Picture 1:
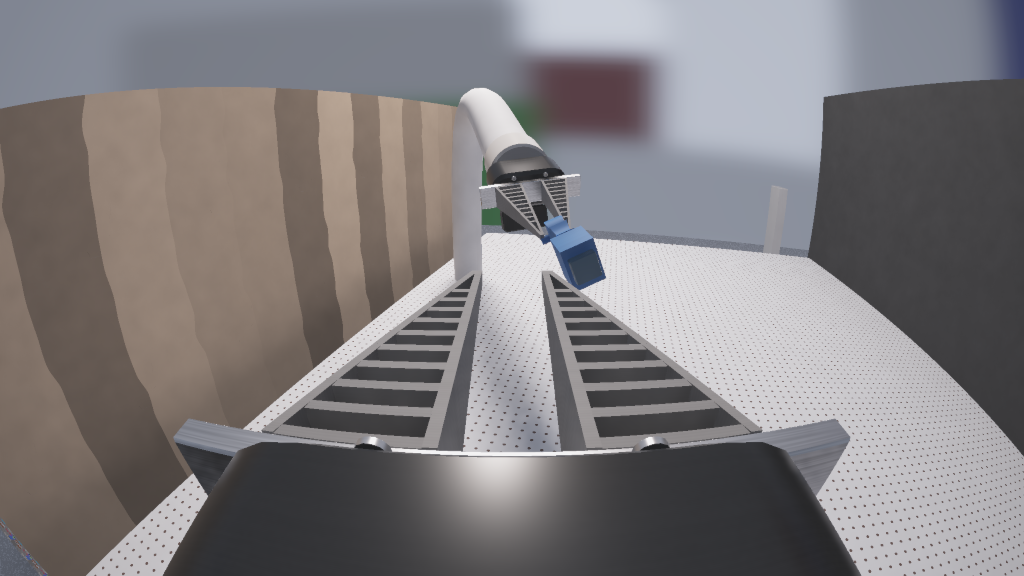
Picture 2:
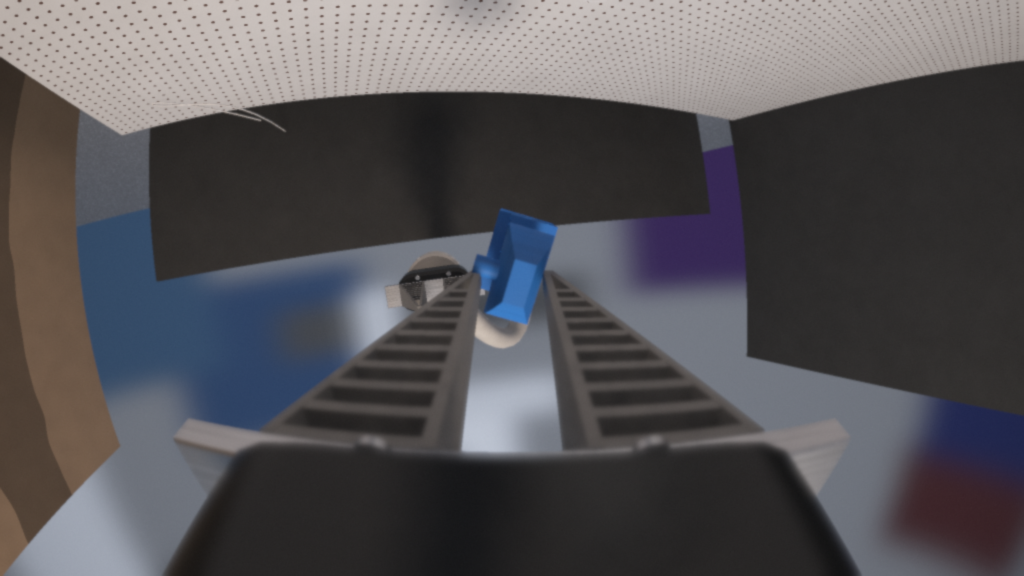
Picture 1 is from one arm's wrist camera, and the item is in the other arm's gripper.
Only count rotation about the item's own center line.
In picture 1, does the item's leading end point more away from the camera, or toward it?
toward
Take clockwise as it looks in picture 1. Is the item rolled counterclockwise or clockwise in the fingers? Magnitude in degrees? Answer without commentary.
counterclockwise, 16°
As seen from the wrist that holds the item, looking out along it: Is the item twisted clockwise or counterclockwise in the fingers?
clockwise
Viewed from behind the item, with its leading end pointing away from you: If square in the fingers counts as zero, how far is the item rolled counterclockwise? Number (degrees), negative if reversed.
-16
